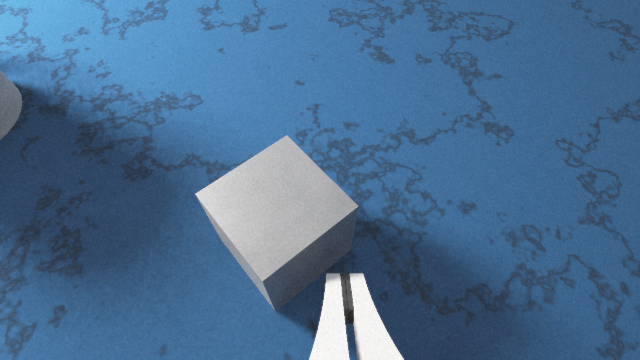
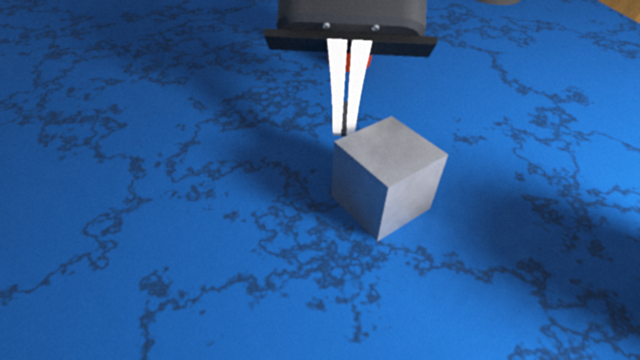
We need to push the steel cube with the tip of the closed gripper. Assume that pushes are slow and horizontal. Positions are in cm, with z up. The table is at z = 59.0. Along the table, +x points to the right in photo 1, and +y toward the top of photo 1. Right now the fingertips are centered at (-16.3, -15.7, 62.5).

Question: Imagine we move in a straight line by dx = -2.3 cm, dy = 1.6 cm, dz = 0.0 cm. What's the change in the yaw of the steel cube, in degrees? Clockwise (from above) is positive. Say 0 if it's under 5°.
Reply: 15

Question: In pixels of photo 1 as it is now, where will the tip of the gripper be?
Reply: (291, 244)

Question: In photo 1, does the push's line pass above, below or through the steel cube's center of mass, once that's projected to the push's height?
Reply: Below it

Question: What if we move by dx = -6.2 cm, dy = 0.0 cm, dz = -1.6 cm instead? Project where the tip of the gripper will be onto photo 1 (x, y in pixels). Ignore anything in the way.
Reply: (207, 290)

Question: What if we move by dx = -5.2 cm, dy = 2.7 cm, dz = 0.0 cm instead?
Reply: (231, 222)

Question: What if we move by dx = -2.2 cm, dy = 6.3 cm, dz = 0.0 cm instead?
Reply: (297, 158)

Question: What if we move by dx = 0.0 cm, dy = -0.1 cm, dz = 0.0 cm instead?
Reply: (344, 282)
